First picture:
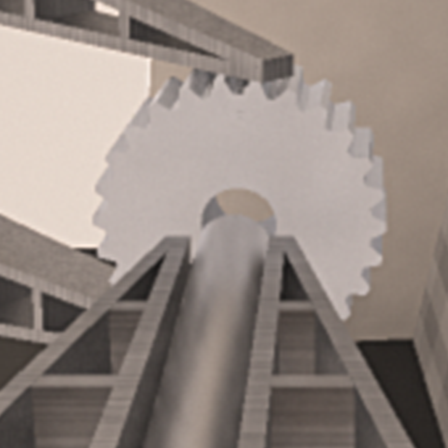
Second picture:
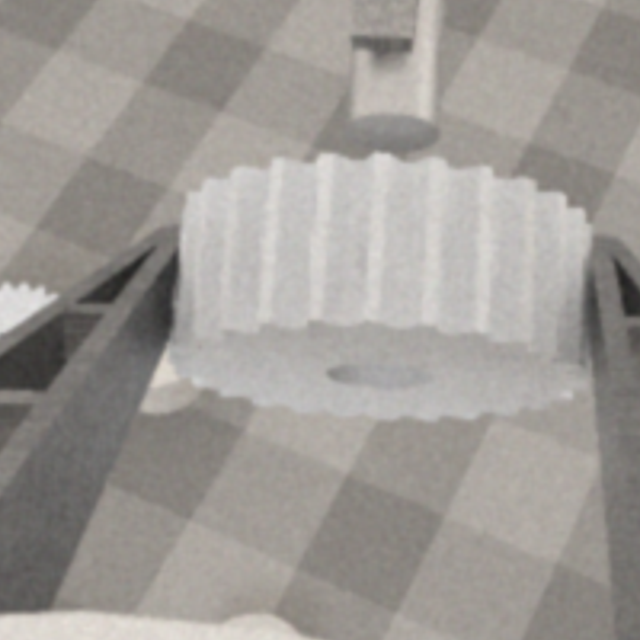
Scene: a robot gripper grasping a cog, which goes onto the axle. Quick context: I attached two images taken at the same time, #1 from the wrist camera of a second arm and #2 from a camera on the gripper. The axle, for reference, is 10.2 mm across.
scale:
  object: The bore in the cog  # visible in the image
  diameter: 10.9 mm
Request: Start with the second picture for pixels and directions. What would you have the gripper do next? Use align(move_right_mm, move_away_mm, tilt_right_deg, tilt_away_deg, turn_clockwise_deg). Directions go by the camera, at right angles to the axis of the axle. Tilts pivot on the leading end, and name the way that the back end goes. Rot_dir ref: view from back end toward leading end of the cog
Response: align(-0.1, 0.0, 0, -3, 0)
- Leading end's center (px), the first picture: [238, 224]
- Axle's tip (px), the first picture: [234, 249]
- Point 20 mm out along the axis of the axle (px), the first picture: [242, 203]
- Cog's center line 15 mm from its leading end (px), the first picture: [249, 191]
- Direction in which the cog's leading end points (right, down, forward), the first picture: [-0.04, 0.30, -0.95]
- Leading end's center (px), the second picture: [388, 226]
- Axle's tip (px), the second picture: [392, 133]
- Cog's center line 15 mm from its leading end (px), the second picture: [380, 366]
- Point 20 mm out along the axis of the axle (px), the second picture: [382, 310]
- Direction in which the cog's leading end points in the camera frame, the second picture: [0.03, -0.93, 0.36]
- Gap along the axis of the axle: 11 mm
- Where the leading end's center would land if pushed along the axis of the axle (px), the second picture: [394, 133]
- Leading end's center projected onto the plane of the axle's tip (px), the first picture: [233, 250]

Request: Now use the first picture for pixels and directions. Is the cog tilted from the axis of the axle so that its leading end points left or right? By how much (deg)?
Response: Left, 2°

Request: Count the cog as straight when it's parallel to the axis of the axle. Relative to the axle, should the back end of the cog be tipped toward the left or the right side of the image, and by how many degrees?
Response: Toward the left side, 2 degrees
